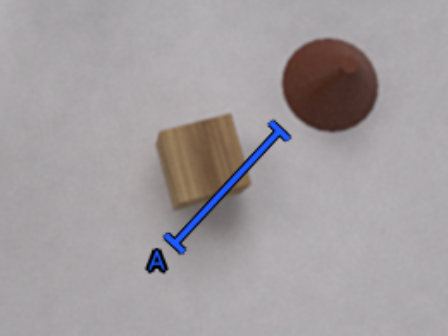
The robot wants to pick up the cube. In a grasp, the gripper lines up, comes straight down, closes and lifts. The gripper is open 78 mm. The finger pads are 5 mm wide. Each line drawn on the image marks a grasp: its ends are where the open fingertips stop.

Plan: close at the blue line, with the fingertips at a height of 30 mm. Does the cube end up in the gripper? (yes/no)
no
